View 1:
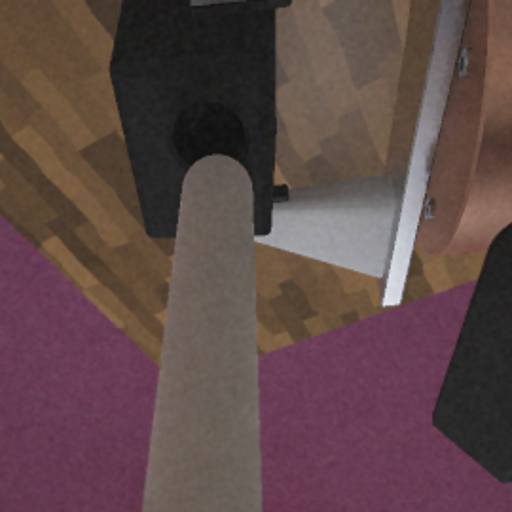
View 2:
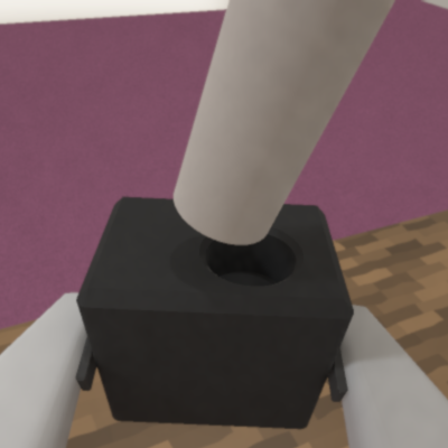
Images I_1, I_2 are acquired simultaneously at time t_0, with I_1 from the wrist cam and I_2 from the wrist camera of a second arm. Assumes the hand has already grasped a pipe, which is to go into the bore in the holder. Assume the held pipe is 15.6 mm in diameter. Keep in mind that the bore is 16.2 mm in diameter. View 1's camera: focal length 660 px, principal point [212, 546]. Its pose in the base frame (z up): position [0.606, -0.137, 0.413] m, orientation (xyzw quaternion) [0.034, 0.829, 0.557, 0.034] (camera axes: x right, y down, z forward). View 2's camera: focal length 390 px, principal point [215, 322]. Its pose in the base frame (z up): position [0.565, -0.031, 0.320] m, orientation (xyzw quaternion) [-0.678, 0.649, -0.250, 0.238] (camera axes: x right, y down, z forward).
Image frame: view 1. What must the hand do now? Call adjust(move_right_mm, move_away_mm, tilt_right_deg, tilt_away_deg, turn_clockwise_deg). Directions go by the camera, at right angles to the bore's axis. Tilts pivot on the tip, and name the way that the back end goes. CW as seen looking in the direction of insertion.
adjust(-3.1, -4.9, -1, 17, 0)
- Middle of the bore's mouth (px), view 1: [208, 141]
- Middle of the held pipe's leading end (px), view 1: [217, 192]
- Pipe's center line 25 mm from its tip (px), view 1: [214, 248]
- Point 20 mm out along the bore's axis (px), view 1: [201, 208]
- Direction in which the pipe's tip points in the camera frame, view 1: [0.03, -0.78, 0.63]
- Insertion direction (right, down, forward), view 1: [0.07, -0.93, 0.37]
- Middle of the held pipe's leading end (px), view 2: [222, 209]
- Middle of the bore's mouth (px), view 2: [251, 251]
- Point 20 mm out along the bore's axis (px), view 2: [265, 133]
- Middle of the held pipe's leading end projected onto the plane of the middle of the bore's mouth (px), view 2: [220, 257]
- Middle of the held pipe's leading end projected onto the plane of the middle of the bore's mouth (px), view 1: [220, 163]
